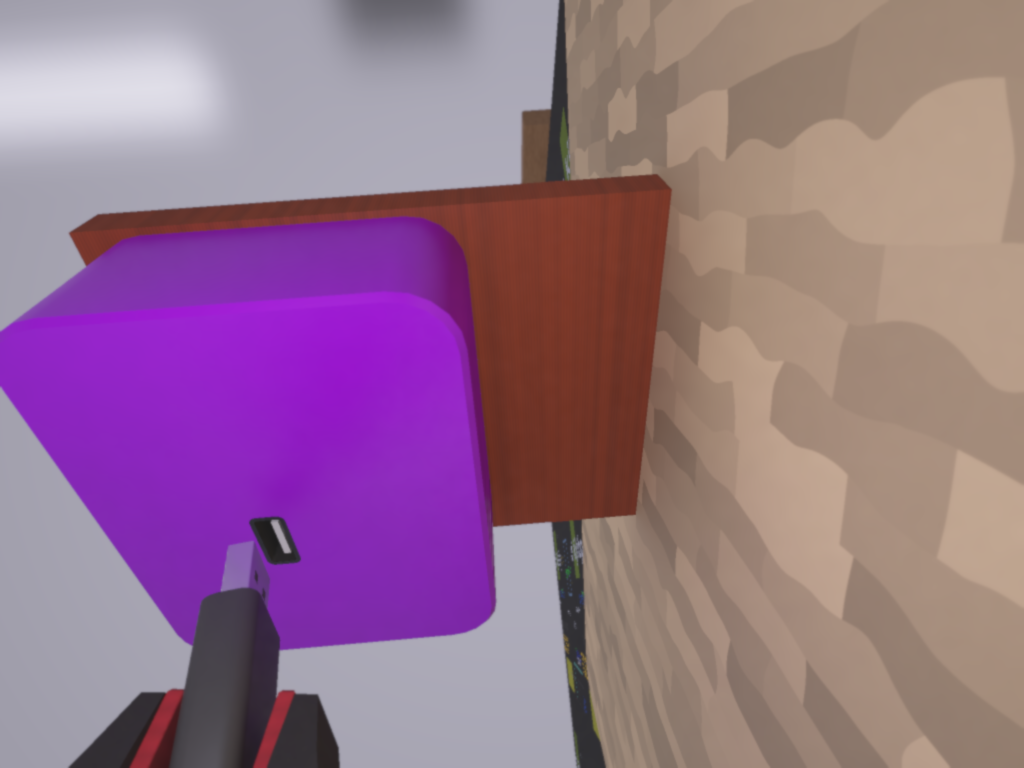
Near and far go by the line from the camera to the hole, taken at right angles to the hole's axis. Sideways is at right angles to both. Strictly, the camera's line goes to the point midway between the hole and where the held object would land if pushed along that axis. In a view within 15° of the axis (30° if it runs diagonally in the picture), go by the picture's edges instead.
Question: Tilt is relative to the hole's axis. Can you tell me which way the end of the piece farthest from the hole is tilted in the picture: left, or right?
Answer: Right
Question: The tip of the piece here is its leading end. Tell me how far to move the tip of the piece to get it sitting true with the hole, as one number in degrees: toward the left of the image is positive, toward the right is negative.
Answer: -10.6°
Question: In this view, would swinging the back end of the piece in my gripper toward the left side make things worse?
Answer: No
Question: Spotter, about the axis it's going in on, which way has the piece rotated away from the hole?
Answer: Clockwise
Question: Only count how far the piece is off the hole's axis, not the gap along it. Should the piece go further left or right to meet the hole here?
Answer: right
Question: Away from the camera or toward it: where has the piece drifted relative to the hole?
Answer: Toward it
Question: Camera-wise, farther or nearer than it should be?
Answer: Nearer
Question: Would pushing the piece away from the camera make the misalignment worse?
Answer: No
